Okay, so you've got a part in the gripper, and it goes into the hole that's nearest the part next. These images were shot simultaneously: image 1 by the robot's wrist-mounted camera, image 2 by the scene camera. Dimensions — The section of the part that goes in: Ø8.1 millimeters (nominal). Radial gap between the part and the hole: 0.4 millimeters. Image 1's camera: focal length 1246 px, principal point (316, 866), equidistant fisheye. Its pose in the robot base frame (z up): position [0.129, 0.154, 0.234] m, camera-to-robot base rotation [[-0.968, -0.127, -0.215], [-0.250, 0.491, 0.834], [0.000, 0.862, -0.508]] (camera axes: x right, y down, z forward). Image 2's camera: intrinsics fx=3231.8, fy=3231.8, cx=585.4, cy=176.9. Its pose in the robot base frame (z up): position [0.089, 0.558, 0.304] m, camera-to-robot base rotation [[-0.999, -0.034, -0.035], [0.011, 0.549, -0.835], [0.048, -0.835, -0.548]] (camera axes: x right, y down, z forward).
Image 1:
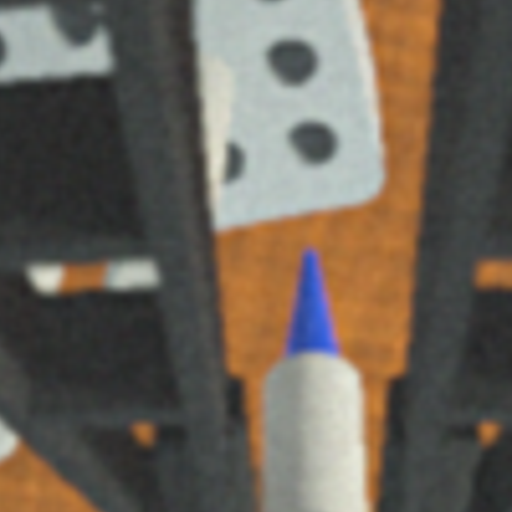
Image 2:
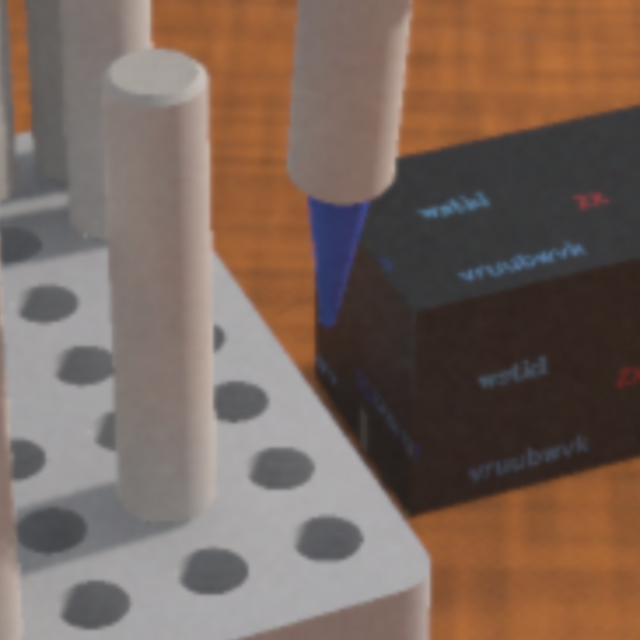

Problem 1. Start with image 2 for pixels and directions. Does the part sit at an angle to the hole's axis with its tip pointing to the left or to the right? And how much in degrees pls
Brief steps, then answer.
Tip at (327, 321)
30 mm back along its center line: (343, 138)
If it were straight, that would be at (328, 107)
The difference has a component of 14.6 px to the right
At about 8.88 px/mm, that's 14.6 / 8.88 = 1.6 mm
Its back end leans asin(1.6 / 30) = 3° that way, so its tip points to the left
Answer: left, 3 degrees

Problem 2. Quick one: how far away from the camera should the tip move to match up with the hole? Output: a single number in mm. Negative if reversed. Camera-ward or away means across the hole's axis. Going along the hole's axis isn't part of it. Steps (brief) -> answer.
Image 2: tip at (327, 321), hole at (327, 538)
Image 1: tip at (309, 252), hole at (311, 144)
Let g be the gap along the axis, d the offset away from image 2's camera, and s the offset to the right in image 2
s ≈ -0.1 mm
In image 2 it looks 25.7 mm out along the axis: 0.77 g + 0.64 d = 25.7
In image 1 it looks 15.9 mm out along the axis: 0.44 g - 0.88 d + 0.17 s = 15.9
Solving: g = 34.2 mm, d = -1.0 mm
Answer: 1.0

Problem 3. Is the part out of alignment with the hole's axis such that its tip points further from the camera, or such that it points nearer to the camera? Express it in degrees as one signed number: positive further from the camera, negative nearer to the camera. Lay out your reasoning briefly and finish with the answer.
If it were straight, the part would be seen about 54° from end-on
It's seen about 43° from end-on
Its back end leans 54 - 43 = 11° nearer to the camera, so its tip points further from the camera
Answer: 11
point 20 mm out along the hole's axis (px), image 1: (311, 200)
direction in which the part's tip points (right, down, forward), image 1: [-0.02, -0.94, 0.33]
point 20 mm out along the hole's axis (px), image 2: (327, 411)
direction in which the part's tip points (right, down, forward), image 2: [-0.11, 0.71, 0.69]
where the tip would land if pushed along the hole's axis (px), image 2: (326, 543)
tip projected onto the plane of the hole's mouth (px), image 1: (310, 148)
